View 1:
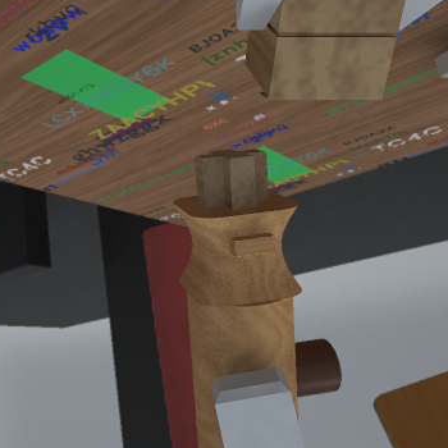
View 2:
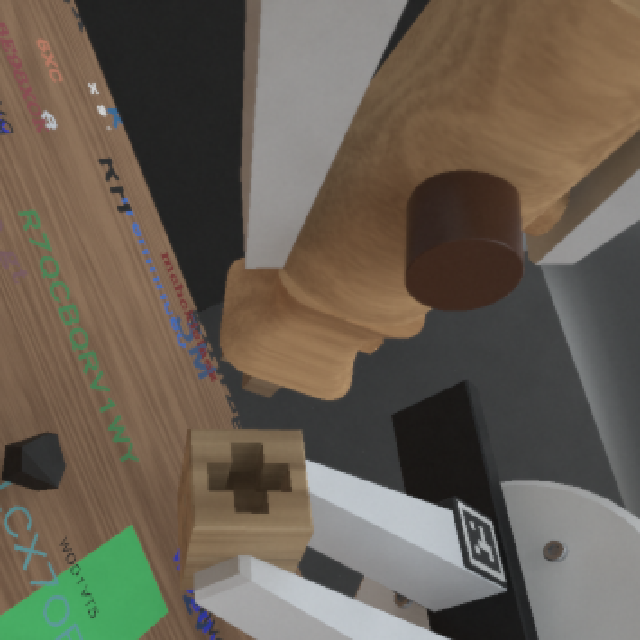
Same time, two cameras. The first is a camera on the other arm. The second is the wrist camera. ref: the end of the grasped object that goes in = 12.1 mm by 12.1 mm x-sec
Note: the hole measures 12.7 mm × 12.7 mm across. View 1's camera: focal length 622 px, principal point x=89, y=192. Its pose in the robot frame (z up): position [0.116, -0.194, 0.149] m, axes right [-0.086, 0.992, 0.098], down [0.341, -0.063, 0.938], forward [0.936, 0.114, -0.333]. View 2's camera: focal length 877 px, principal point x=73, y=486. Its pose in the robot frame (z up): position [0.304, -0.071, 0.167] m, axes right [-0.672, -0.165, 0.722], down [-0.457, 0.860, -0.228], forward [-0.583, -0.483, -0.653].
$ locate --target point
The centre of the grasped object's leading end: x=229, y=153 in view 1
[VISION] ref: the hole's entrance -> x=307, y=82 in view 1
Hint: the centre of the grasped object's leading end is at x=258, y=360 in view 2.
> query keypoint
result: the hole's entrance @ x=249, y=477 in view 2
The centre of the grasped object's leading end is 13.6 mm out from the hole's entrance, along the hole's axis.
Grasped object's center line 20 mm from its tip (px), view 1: x=236, y=257
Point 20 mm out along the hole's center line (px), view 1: x=290, y=184
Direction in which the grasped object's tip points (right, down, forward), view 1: [-0.10, -0.98, -0.18]
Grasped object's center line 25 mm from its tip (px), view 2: x=353, y=258
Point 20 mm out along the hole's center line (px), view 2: x=270, y=402
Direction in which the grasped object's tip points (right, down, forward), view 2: [-0.28, 0.37, 0.88]
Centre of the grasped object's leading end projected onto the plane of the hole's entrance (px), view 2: x=245, y=412
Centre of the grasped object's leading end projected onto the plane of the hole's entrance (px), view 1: x=238, y=82
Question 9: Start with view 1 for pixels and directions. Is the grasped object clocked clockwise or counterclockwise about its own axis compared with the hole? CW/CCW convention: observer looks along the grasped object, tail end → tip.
Clockwise
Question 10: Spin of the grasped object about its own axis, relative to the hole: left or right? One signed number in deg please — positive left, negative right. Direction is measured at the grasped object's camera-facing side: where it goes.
-8
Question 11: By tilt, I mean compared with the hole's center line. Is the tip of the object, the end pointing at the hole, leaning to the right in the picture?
No
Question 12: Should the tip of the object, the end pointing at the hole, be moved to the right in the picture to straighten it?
Yes
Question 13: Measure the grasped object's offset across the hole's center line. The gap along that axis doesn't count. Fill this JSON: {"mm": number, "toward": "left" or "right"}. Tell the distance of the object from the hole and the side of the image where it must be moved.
{"mm": 11.5, "toward": "right"}
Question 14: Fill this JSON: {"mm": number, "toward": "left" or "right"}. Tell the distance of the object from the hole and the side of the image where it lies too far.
{"mm": 11.5, "toward": "left"}
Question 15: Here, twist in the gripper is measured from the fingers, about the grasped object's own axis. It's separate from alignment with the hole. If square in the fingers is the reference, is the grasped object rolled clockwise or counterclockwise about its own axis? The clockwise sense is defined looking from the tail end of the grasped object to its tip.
Clockwise
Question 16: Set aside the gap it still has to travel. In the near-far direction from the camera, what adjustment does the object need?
Move it farther from the camera.
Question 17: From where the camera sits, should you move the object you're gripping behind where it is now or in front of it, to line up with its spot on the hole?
Behind
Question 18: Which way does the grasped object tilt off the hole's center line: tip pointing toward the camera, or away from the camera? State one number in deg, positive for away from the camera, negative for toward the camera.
+16
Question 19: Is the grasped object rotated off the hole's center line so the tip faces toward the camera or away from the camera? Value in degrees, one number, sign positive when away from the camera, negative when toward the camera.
+16
